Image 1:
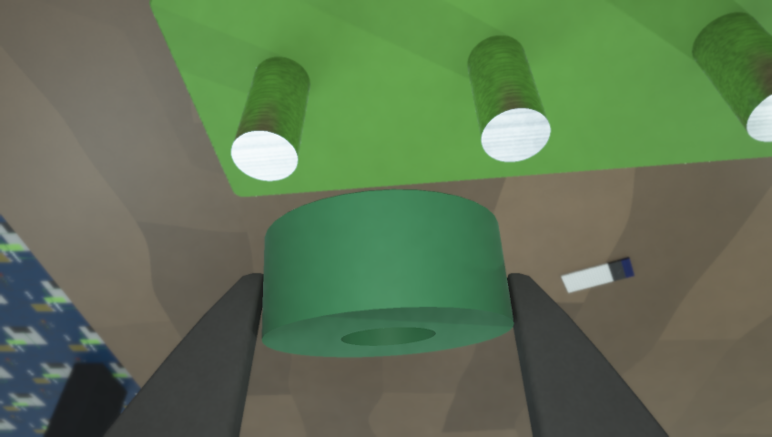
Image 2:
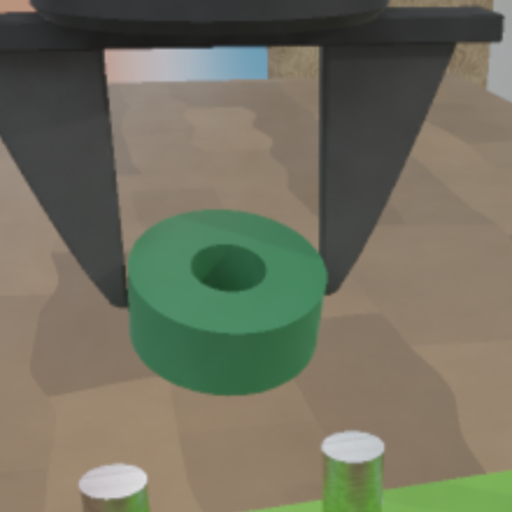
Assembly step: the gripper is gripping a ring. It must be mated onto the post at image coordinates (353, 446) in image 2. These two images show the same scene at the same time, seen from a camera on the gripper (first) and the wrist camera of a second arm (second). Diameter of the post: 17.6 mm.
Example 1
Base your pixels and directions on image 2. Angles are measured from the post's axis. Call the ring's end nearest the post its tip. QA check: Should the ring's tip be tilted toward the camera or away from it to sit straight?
The tip should be tilted 19° toward the camera.
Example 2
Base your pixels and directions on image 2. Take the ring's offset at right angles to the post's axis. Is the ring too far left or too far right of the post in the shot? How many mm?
Left, 34.4 mm
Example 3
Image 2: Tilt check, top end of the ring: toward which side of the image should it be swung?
Left
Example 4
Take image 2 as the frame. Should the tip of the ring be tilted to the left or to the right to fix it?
The tip should be tilted to the right.
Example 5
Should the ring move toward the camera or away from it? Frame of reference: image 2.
away
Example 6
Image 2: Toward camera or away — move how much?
3.5 mm away from the camera.
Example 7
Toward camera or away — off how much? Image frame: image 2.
3.5 mm toward the camera.
